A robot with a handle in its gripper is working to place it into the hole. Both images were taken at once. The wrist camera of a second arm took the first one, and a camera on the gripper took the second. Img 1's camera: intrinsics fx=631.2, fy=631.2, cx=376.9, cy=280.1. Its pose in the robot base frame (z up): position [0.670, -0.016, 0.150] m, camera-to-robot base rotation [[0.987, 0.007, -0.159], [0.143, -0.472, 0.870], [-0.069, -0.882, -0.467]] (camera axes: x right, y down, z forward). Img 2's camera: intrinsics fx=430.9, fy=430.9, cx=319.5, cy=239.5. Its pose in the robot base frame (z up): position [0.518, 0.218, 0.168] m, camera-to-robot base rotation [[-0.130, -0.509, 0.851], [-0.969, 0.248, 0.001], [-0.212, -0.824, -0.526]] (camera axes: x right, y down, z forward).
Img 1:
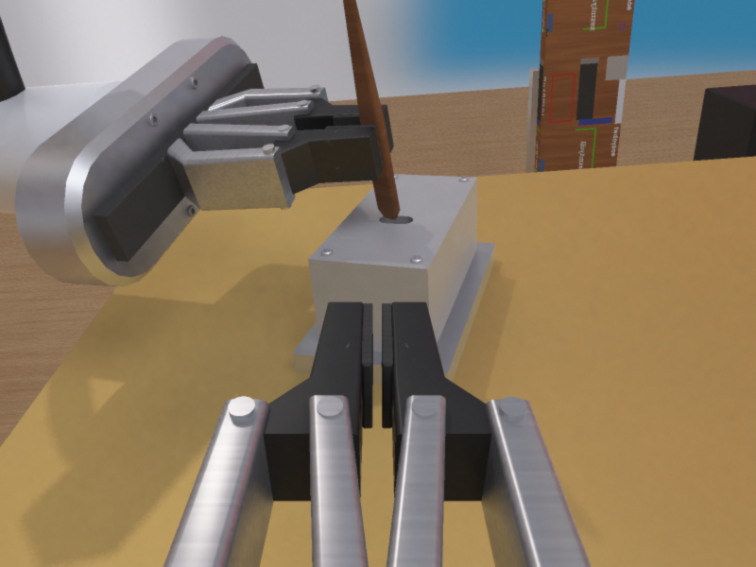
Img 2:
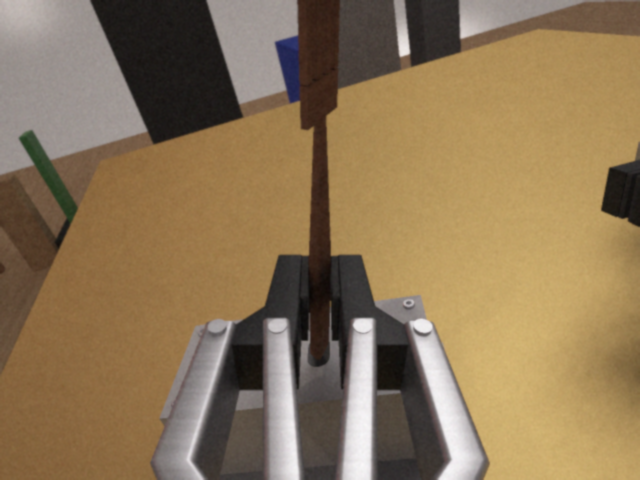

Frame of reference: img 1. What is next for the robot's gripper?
Tilt the handle's back end 5.9 degrees right and 11.1 degrees to the far side, pivoting on its lower end. Twist it 21.9 degrees counterclockwise, as seen from its back end. Shift the handle 2.3 mm right. Then push it straight in.
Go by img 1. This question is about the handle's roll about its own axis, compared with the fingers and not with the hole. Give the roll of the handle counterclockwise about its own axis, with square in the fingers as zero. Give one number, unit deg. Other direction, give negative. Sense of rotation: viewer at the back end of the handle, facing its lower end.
-23.8
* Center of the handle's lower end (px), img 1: (390,216)
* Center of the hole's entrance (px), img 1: (396,219)
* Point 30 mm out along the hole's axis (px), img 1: (391,149)
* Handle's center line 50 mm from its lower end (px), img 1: (369,105)
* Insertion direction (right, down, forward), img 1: [0.07, 0.88, 0.47]
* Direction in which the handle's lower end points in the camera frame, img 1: [0.17, 0.76, 0.62]
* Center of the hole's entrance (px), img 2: (318,351)
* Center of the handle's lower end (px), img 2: (319,353)
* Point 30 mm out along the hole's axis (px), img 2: (300,291)
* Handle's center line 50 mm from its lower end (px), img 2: (320,244)
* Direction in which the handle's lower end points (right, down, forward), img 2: [0.00, 0.82, 0.58]
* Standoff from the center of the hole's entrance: 1.5 mm
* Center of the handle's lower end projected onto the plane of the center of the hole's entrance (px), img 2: (320,355)
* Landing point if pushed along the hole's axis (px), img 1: (390,220)
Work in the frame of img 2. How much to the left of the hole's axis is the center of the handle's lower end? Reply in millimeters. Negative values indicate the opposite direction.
-0.2
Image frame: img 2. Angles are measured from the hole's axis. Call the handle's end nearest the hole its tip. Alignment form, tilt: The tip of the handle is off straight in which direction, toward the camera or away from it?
The tip is off straight by 5.4° away from the camera.
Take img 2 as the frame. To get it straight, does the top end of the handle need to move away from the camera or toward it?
Away
